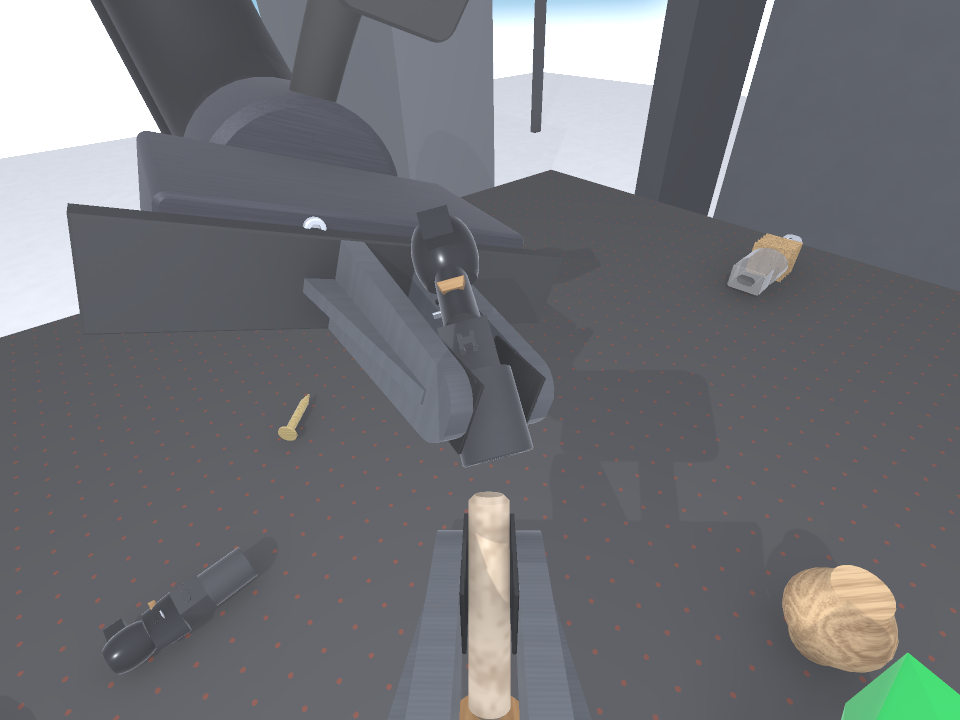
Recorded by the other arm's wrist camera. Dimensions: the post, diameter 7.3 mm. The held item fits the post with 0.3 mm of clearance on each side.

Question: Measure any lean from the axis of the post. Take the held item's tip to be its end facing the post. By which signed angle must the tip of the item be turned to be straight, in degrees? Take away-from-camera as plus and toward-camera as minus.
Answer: +8°
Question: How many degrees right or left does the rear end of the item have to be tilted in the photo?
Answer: 15° right.
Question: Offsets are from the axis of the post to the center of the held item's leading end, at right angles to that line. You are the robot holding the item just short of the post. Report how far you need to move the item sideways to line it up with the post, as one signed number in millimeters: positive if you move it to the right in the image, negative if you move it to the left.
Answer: -1.7 mm
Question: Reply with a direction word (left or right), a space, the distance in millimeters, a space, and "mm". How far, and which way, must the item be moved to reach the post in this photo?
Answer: left 1.7 mm
